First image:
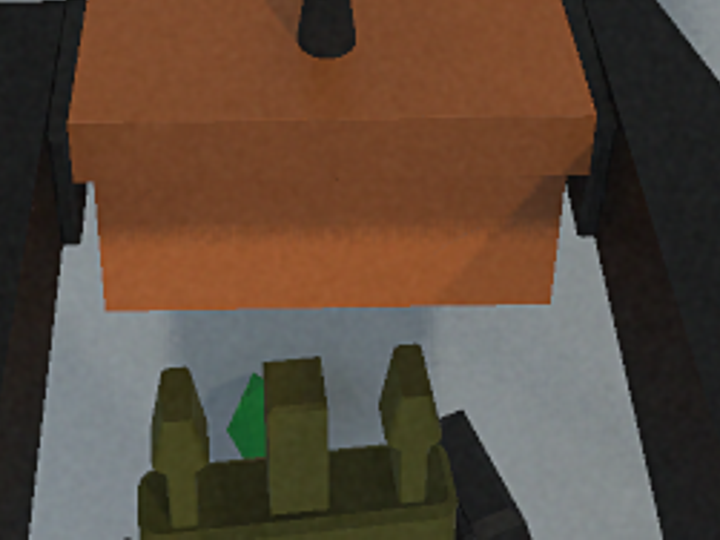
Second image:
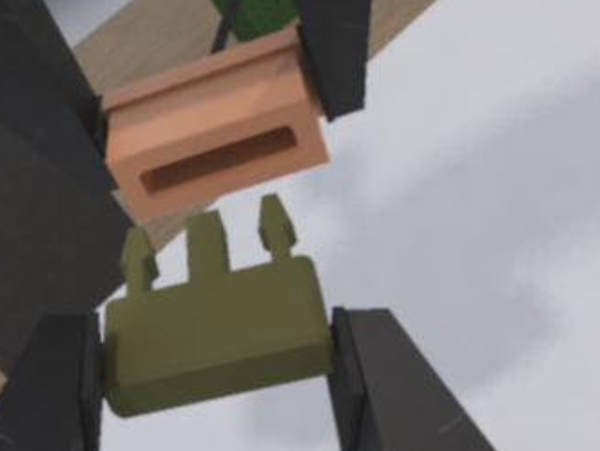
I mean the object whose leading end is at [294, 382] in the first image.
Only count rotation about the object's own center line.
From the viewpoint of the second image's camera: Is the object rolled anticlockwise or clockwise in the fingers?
anticlockwise
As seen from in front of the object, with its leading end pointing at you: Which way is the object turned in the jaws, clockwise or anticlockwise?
clockwise
